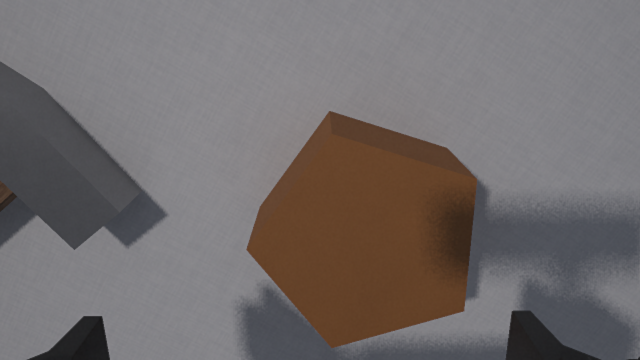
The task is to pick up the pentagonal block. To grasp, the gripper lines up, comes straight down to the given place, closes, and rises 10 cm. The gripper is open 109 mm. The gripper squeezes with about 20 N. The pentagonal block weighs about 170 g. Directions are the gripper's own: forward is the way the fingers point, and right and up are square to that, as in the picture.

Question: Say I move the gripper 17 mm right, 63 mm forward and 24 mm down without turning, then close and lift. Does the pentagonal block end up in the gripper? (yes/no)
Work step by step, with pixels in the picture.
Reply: Open fingertips: (221, 301) and (487, 297)
Their height above the table: 22 mm
Way in: clear.
The fingers overlap it by 19 mm from their tips.
Width at the pads: 61 mm
Once gripped, the pads press on it about 20° from head-on.
Weight: about 170 g
Center of mass: (365, 225), 31 mm horizontally from the middle of where it's gripped
The pads can hold that.
Answer: yes
